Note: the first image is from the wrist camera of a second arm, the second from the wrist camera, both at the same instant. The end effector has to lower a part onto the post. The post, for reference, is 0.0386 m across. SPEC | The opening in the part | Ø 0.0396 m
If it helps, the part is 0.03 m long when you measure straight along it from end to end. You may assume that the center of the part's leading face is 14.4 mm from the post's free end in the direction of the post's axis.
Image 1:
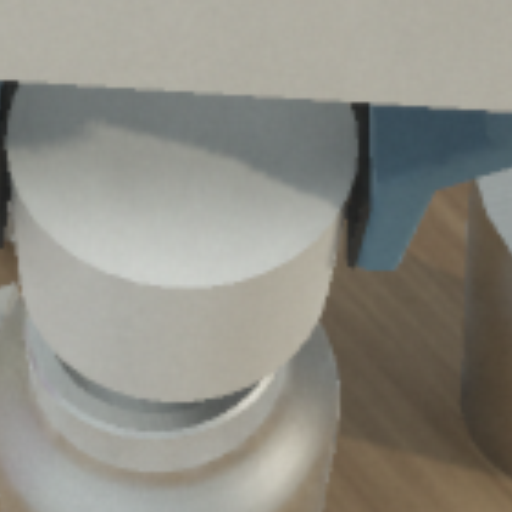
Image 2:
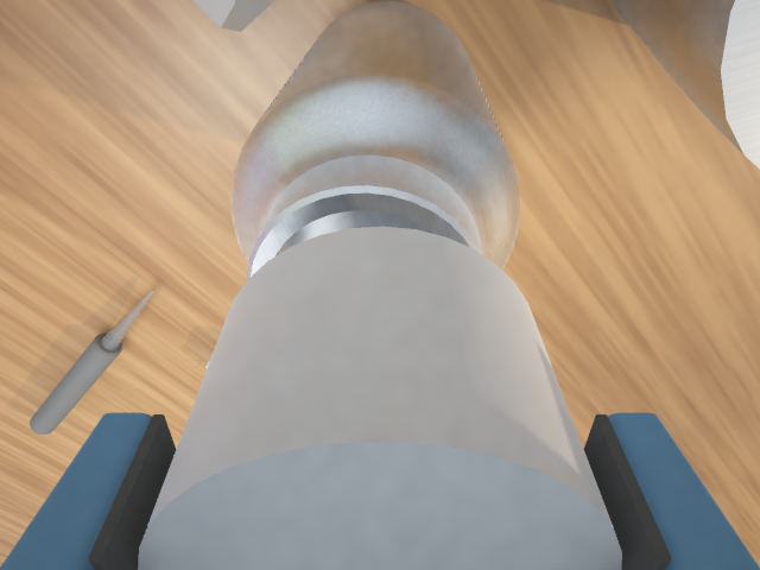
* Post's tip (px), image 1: (157, 311)
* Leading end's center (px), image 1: (175, 260)
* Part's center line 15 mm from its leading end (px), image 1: (179, 200)
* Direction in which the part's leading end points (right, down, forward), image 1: [-0.08, 0.59, 0.80]
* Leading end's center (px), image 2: (380, 361)
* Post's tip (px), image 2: (366, 299)
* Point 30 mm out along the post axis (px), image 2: (349, 458)
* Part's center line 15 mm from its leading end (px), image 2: (380, 453)
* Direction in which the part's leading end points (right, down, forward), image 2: [0.00, -0.58, 0.82]
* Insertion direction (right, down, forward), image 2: [0.04, -0.58, 0.82]
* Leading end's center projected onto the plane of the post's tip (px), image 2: (383, 298)
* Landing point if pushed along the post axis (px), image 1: (176, 310)
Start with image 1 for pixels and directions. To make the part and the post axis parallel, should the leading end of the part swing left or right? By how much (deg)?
2.4° right
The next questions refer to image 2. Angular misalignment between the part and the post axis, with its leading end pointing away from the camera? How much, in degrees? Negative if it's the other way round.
0.2
